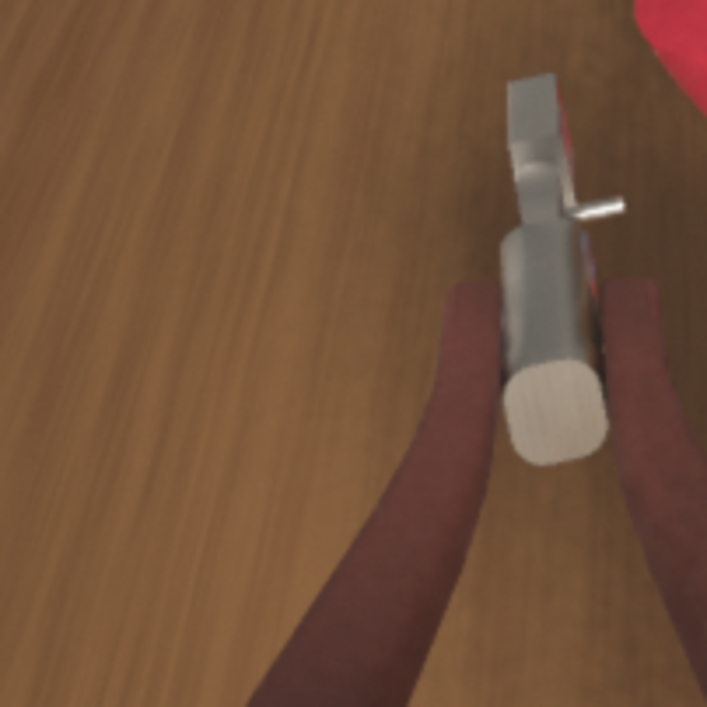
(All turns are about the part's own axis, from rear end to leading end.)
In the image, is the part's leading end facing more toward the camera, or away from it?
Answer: Away
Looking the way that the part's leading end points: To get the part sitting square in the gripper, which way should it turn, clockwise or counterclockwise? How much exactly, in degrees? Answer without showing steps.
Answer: Clockwise, 10°
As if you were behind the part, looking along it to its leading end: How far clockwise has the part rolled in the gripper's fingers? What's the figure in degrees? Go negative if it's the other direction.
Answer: -10
